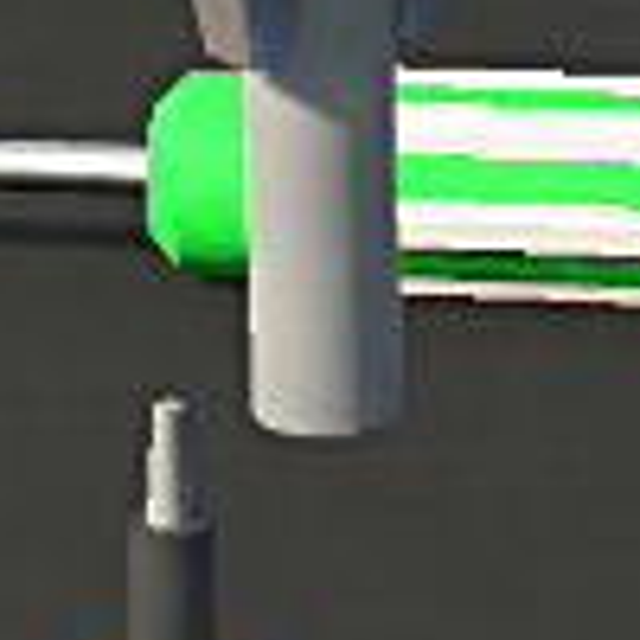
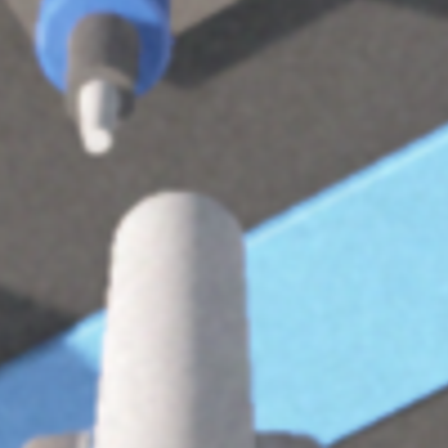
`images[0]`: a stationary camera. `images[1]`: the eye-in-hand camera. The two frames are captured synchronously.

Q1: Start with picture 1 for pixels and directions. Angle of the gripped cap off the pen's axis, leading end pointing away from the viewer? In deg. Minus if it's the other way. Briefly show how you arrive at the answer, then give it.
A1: Leading end at [329, 412]
20 mm back along its center line: [320, 127]
If it were straight, that would be at [326, 125]
The difference has a component of 1.7 px toward the viewer
At about 4.9 px/mm, that's 1.7 / 4.9 = 0.3 mm
Its back end leans asin(0.3 / 20) = 1° that way, so its leading end points away from the viewer
Final answer: 1

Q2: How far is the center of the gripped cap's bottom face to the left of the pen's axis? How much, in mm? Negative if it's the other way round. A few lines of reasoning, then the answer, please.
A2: Leading end at [329, 412], pen at [168, 405]
Gap along the axis ≈ 0.3 mm
Pushed straight on, it lands at [329, 416]
Its miss has a component of 160.6 px to the right
Scale that way ≈ 15.1 px/mm
Offset = 160.6 / 15.1 = 10.6 mm
Final answer: -10.6

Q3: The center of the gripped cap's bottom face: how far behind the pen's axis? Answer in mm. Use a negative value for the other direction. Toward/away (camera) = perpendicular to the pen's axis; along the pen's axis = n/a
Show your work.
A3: Picture 1: leading end at [329, 412], pen at [168, 405]
Picture 2: leading end at [180, 249], pen at [96, 140]
Let g be the gap along the axis, d the offset away from picture 1's camera, and s the offset to the right in picture 1
s ≈ 10.6 mm
In picture 1 it looks -0.6 mm out along the axis: 0.94 g + 0.35 d = -0.6
In picture 2 it looks 7.8 mm out along the axis: 0.4 g - 0.73 d + 0.55 s = 7.8
Solving: g = 0.3 mm, d = -2.5 mm
Final answer: -2.5
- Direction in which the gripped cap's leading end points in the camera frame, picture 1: [0.03, 0.94, 0.35]
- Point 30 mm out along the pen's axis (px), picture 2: [81, 347]
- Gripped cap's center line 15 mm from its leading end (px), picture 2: [178, 350]
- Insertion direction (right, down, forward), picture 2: [0.01, -0.42, 0.91]
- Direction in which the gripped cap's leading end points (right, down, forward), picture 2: [0.04, -0.42, 0.91]
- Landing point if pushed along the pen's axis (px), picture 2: [180, 247]

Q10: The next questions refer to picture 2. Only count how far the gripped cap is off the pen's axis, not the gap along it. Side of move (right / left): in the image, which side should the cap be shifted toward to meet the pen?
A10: Left

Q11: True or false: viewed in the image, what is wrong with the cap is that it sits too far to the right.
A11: True

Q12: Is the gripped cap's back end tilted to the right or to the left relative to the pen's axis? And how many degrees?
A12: 1° left

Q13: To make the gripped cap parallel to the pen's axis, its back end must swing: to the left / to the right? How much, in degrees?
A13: 1° right
